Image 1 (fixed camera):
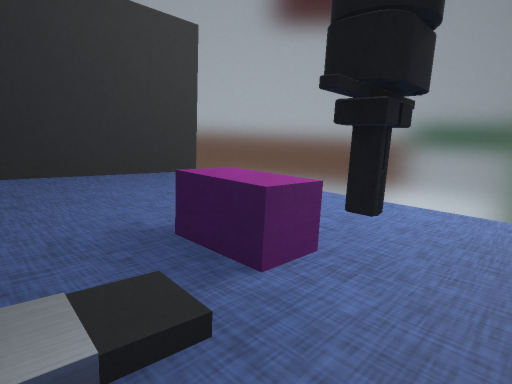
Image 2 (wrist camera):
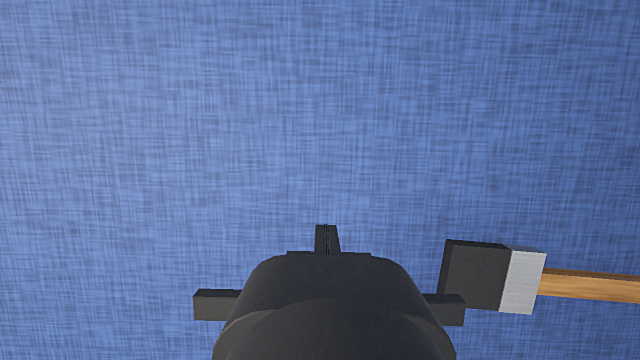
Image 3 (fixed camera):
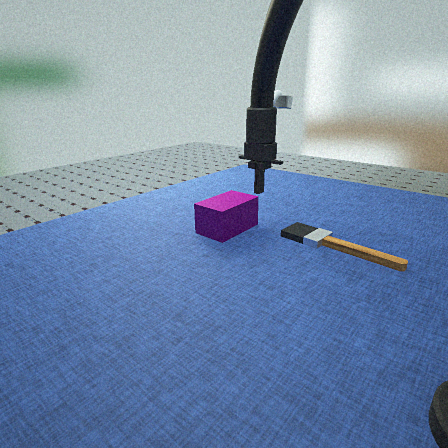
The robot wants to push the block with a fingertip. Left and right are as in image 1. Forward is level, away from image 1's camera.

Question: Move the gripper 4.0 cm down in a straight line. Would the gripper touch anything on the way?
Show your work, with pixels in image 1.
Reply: Path of the gripper's tip: (363, 213) to (356, 275)
Height above the table: 4.5 cm to 0.5 cm
Nothing is in the way.
Answer: No
